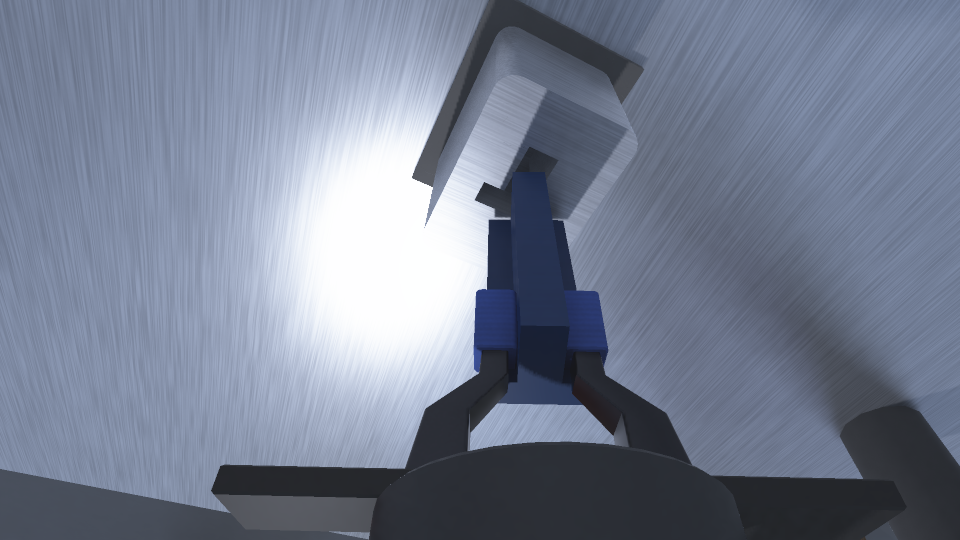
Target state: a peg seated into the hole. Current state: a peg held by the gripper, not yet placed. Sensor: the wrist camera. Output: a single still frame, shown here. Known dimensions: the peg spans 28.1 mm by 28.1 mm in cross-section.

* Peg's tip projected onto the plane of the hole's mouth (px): [526, 199]
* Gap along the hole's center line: 5.5 mm
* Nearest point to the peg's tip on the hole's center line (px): [525, 192]

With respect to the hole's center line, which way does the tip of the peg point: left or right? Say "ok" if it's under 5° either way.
ok
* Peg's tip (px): [526, 206]
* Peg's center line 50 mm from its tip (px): [534, 291]
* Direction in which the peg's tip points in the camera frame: [0.03, -0.60, 0.80]

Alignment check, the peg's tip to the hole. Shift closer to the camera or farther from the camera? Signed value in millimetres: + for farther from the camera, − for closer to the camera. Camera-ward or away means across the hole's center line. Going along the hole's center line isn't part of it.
-5.9

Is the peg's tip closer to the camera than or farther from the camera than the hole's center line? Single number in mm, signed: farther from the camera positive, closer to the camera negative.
5.9

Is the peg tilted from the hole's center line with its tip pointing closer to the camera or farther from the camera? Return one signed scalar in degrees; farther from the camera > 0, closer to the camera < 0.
1.5

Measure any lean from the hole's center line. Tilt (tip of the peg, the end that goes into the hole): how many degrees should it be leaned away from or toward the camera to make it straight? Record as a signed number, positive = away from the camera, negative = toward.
-1.5°
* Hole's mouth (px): [525, 185]

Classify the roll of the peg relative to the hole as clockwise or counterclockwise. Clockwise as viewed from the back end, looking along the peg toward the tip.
Counterclockwise
